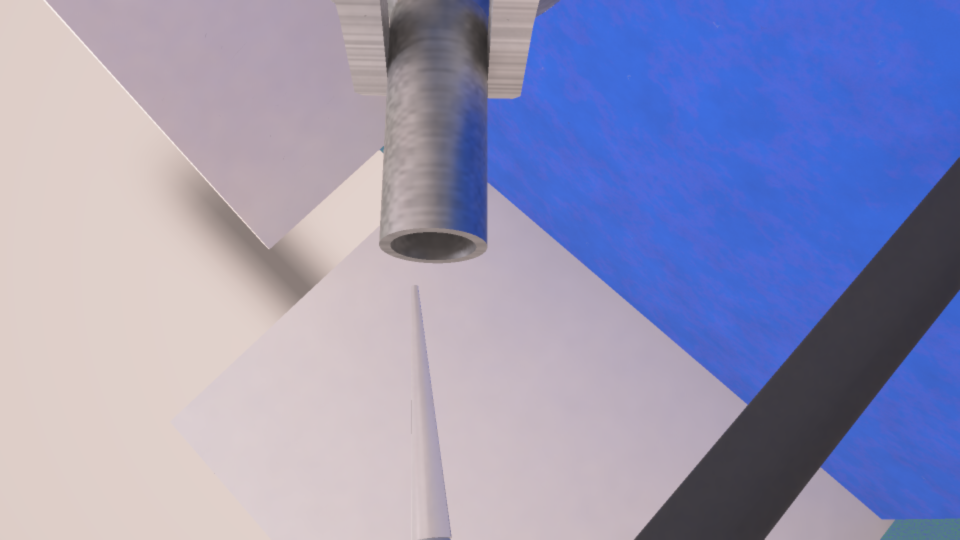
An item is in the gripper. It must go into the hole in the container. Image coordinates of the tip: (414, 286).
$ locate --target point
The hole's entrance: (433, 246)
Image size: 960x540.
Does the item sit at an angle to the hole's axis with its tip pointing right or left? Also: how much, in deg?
5° left
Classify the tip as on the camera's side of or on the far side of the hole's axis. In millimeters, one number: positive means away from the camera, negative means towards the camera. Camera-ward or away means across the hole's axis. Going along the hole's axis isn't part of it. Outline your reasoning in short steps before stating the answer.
Tip at (414, 286), hole at (433, 246)
Gap along the axis ≈ 3.4 mm
Pushed straight in, it lands at (415, 264)
Its miss has a component of 18.1 px away from the camera
Scale that way ≈ 2.17 px/mm
Offset = 18.1 / 2.17 = 8.3 mm
So: 8.3
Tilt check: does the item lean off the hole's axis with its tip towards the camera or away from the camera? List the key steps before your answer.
If it were straight, the item would be seen about 74° from end-on
It's seen about 66° from end-on
Its rear end leans 74 - 66 = 8° towards the camera, so its tip points away from the camera
So: away
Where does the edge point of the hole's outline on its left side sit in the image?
(390, 245)
